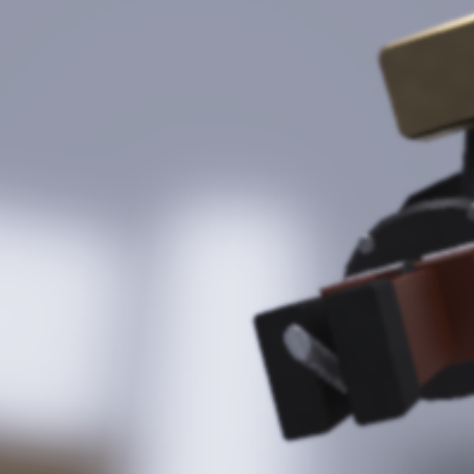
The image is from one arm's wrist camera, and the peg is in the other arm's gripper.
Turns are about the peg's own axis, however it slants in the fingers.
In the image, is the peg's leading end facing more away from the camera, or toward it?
Toward

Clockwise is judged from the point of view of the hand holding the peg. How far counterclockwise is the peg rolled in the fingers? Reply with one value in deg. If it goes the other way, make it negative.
-20

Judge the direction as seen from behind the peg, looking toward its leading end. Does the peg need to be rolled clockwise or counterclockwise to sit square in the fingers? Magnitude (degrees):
Counterclockwise, 20°

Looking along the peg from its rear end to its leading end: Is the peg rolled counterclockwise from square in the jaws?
No

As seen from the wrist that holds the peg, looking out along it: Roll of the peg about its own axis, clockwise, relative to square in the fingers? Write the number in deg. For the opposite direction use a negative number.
+20
